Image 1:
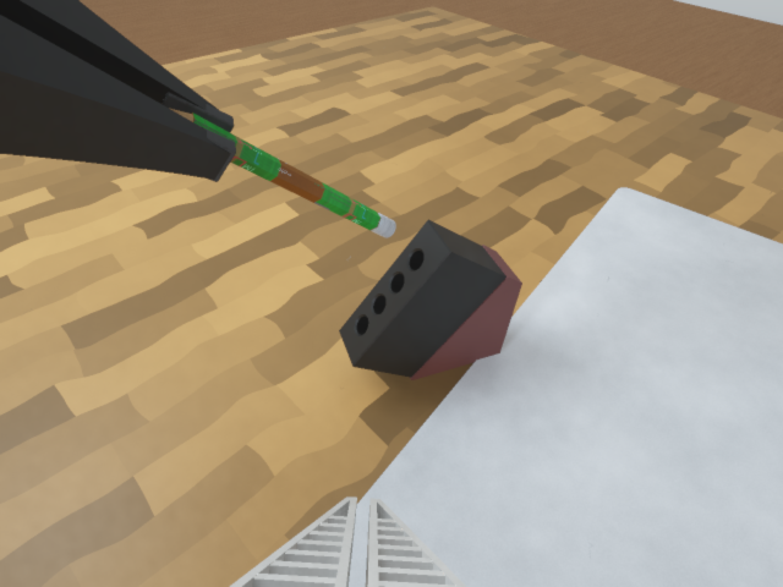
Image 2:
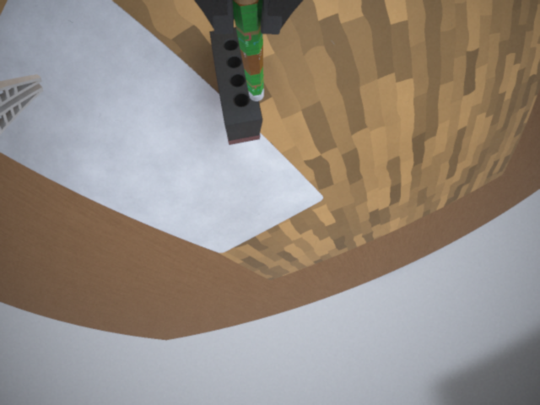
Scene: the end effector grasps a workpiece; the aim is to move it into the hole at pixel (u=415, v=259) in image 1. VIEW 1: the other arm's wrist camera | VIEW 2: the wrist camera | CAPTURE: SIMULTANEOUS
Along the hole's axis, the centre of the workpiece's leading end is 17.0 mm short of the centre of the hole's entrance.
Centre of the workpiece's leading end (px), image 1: (389, 229)
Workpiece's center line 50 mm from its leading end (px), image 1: (308, 187)
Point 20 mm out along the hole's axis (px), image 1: (385, 247)
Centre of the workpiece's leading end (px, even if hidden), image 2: (256, 94)
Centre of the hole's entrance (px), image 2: (241, 99)
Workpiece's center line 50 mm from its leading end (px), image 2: (253, 63)
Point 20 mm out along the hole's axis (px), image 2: (241, 87)
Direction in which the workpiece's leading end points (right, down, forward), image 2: [-0.02, -0.11, 0.99]
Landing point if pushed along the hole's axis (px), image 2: (255, 104)
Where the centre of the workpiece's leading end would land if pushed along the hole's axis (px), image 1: (414, 240)
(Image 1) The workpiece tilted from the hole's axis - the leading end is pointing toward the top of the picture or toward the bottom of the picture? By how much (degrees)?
Down, 2 degrees
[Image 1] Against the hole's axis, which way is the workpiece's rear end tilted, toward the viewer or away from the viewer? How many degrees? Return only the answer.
Toward, 7 degrees
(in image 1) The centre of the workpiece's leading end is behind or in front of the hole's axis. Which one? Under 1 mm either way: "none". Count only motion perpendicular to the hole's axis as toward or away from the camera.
Behind
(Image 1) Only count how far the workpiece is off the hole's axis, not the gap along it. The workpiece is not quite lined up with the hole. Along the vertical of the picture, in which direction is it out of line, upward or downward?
Upward
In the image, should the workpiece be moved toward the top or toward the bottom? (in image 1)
Bottom
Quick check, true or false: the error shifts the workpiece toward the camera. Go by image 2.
True
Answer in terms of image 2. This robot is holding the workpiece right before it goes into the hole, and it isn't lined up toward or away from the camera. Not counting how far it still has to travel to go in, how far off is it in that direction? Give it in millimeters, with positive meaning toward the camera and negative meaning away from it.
+3 mm
